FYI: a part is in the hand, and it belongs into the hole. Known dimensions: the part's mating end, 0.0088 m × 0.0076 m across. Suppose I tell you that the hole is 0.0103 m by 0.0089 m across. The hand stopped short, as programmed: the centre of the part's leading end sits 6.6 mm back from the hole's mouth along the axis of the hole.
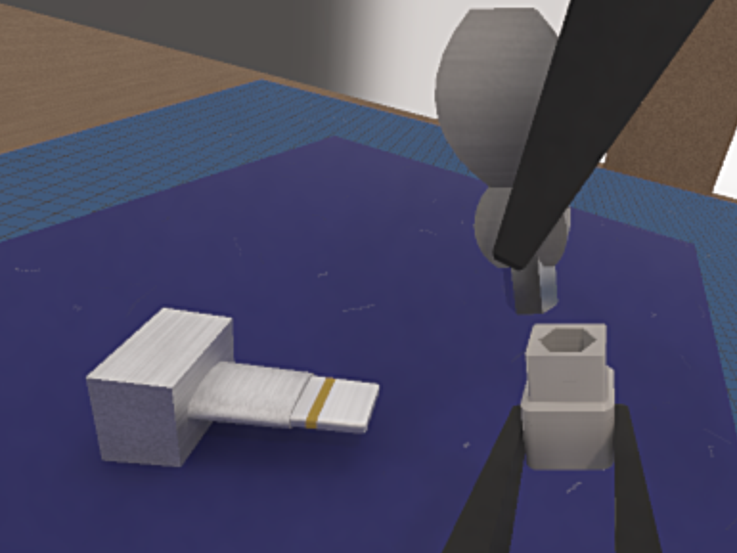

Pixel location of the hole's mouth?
(567, 339)

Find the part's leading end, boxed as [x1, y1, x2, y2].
[509, 296, 555, 314]

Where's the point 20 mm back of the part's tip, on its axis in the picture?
(521, 189)

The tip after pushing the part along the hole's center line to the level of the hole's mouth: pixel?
(534, 338)

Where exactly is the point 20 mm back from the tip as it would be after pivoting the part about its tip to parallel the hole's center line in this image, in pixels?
(524, 188)

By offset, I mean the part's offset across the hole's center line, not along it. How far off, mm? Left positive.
5.8 mm

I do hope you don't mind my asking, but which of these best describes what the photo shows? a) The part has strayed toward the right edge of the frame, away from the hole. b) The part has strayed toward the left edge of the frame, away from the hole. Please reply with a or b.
b

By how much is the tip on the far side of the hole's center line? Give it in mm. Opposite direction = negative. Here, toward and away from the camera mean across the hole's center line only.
+0.9

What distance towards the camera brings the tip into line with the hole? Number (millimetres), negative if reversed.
+0.9

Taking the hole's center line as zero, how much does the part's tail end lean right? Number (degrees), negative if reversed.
-1

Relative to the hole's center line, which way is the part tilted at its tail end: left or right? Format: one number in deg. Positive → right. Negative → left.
-1
